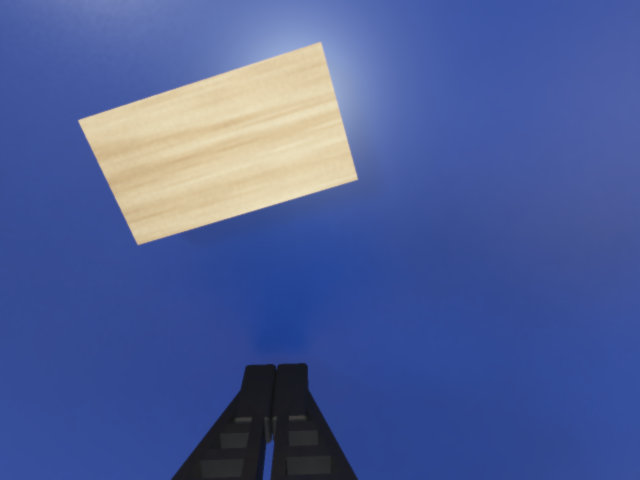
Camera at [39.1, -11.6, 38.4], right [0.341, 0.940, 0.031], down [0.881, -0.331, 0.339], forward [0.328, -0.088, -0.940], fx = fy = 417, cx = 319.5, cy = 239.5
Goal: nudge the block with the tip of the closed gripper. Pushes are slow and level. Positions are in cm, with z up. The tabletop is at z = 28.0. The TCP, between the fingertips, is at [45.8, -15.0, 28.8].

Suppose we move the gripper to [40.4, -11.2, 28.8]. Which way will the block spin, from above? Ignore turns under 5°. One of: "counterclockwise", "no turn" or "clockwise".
counterclockwise

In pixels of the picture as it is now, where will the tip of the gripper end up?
[344, 140]

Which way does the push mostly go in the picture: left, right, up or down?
up
